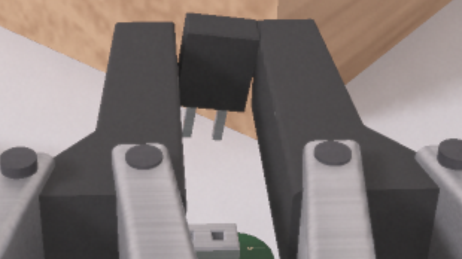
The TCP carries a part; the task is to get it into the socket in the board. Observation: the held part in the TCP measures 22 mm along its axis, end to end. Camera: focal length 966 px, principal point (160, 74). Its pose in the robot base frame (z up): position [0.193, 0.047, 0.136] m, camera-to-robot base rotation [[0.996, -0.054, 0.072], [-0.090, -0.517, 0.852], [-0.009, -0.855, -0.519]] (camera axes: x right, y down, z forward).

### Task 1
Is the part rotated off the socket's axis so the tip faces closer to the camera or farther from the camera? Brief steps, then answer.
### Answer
If it were straight, the part would be seen about 55° from end-on
It's seen about 54° from end-on
Its rear end leans 55 - 54 = 1° closer to the camera, so its tip points farther from the camera
=> farther
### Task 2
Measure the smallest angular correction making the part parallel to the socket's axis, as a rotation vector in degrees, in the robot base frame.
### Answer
[-3, -8, 0]
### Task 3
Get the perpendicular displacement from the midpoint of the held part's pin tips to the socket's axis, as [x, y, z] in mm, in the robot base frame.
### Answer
[-0.8, -9.0, 0.0]
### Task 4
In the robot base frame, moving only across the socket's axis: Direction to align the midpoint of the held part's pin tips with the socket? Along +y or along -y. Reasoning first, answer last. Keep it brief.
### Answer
Move right ≈ 0.5 mm, along [0.99, -0.14, 0.00]
Move farther from the camera ≈ -9.1 mm, along [0.14, 0.99, 0.00]
y: 0.5 × -0.14 + -9.1 × 0.99 = -9.1 mm
=> -y
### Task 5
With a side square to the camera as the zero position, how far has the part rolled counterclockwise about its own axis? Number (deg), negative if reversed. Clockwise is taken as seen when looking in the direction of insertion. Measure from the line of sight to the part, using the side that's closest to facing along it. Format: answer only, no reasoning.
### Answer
10
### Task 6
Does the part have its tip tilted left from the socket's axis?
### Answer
yes
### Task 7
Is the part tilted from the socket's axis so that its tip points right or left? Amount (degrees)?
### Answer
left, 8 degrees
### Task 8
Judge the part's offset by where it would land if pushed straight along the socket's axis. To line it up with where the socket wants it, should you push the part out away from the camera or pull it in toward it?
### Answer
Pull in
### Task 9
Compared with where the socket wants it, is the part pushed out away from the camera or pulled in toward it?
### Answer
Pushed out
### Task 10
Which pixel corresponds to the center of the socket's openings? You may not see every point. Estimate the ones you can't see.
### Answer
(202, 235)
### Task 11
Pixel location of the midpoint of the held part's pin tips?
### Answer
(201, 136)
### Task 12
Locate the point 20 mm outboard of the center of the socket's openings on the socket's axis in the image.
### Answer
(204, 135)
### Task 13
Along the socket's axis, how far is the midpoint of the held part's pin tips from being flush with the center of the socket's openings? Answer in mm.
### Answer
13.6 mm
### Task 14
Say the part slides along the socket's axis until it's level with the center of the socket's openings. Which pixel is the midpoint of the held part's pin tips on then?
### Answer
(200, 200)
